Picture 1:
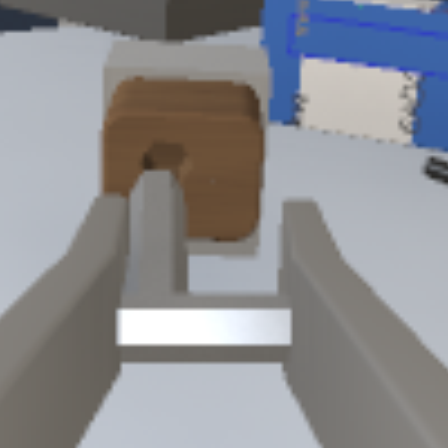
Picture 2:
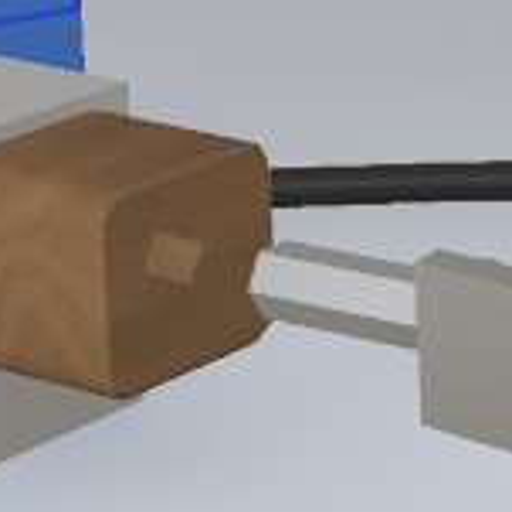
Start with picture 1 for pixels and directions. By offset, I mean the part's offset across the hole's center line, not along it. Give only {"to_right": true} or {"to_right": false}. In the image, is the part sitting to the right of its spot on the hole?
{"to_right": false}
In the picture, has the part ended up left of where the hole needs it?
Yes
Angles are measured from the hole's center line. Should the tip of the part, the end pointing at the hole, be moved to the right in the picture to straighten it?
Yes
